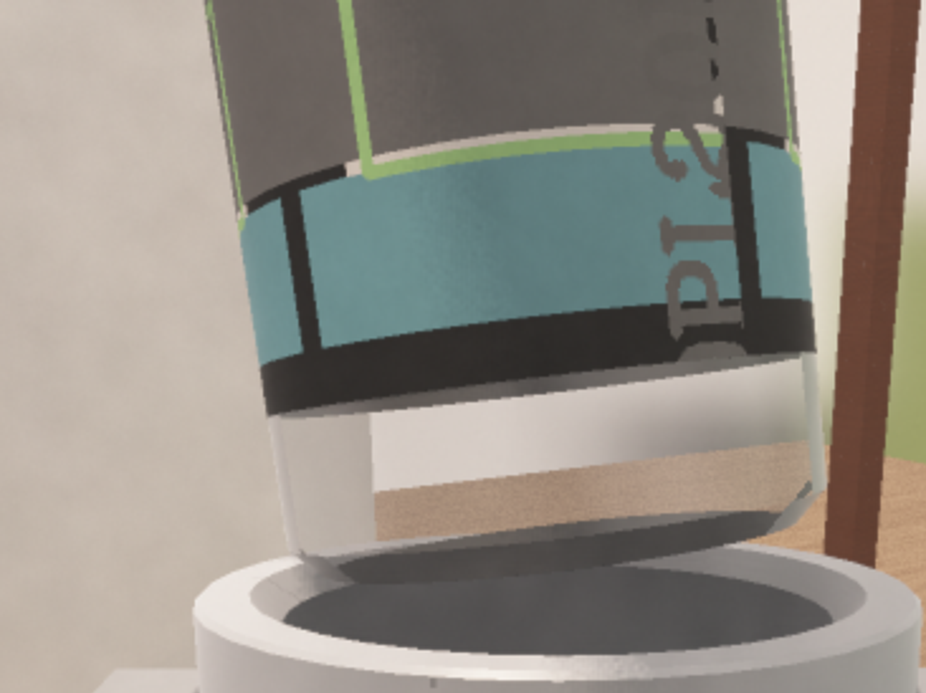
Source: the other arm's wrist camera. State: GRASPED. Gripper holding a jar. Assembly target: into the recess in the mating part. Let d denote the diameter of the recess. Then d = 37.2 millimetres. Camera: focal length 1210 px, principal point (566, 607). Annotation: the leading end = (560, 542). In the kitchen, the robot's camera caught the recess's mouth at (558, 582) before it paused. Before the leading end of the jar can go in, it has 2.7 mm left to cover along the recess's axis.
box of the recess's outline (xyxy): [282, 541, 834, 645]
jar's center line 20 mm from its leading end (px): (524, 242)
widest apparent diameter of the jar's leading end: 477 px
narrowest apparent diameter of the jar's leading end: 47 px
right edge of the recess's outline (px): (828, 582)
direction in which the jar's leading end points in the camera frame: [0.12, 0.98, 0.15]
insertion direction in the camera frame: [0.00, 0.98, 0.21]
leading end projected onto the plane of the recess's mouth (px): (560, 582)
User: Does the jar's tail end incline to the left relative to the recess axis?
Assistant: yes
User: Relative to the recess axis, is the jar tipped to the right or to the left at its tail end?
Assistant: left
